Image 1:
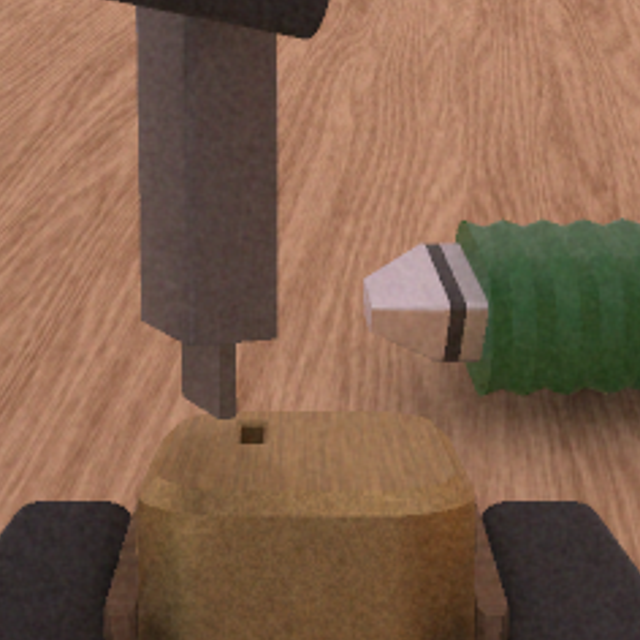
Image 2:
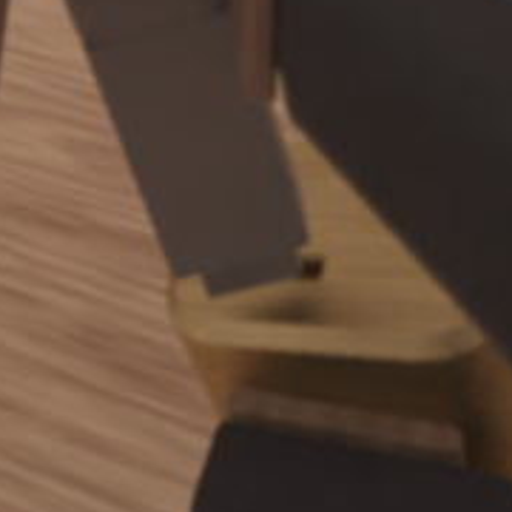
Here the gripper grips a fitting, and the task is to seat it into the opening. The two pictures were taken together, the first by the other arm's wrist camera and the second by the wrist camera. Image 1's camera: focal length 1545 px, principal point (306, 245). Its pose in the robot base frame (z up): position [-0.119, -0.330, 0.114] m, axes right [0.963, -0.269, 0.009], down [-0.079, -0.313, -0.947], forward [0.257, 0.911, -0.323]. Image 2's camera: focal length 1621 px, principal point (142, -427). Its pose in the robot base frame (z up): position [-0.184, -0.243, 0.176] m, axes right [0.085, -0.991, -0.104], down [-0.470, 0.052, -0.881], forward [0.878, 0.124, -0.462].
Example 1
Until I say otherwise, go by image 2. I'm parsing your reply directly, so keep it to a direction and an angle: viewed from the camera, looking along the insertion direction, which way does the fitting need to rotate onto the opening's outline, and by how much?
clockwise 24°

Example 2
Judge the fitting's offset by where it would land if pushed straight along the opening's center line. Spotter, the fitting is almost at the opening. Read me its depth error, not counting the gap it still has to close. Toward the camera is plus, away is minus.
+2 mm

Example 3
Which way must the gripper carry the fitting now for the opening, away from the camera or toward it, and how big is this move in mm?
Away from the camera, 2 mm.

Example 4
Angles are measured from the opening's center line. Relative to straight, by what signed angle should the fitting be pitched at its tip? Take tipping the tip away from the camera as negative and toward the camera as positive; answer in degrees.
+3°

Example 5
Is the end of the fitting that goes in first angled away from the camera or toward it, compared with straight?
away

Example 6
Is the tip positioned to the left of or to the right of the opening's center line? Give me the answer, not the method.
Left

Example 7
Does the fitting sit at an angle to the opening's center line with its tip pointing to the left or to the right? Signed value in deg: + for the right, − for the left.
-3

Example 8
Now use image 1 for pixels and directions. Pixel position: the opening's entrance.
(251, 431)

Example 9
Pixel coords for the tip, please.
(208, 407)

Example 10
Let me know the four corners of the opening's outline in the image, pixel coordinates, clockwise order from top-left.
(241, 421), (265, 421), (261, 442), (236, 442)

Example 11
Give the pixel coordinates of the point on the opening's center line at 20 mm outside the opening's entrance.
(250, 146)

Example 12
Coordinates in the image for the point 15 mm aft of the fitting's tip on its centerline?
(206, 195)

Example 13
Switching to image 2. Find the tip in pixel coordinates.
(255, 281)

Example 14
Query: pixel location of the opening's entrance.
(273, 265)

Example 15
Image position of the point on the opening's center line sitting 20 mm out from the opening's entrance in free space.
(189, 76)

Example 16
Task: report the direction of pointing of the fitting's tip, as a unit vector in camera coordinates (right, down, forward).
[0.28, 0.87, 0.39]

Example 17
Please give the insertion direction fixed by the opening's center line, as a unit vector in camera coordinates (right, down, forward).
[0.34, 0.87, 0.36]

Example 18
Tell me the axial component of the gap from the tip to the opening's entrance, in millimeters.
2

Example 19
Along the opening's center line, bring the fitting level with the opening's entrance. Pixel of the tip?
(262, 297)

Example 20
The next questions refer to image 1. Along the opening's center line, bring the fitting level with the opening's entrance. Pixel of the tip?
(208, 431)
